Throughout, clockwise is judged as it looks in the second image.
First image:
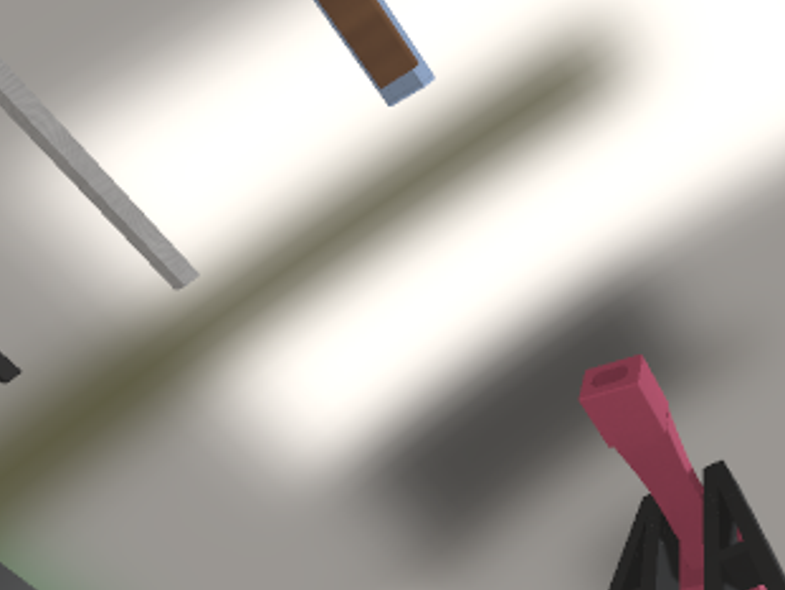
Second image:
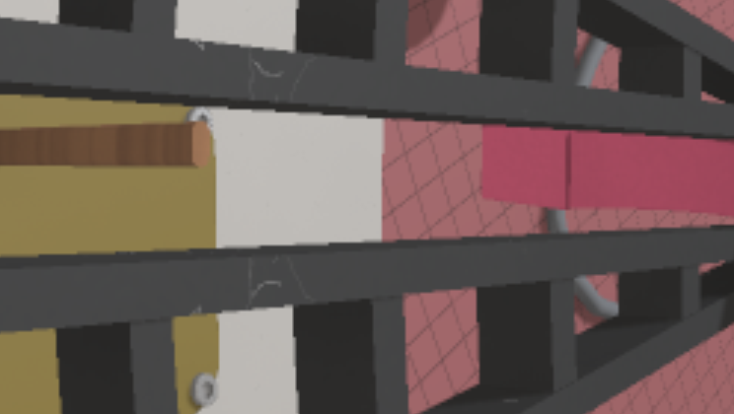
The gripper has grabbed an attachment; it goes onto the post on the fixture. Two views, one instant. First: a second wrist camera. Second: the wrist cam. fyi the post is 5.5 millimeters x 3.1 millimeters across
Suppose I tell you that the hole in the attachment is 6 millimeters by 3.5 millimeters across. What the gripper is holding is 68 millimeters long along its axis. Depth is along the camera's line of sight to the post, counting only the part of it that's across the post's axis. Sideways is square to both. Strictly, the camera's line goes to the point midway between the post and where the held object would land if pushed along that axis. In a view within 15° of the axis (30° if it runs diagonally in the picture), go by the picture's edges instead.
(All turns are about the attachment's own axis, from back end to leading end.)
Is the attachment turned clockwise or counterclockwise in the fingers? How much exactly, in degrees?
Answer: 10° counterclockwise
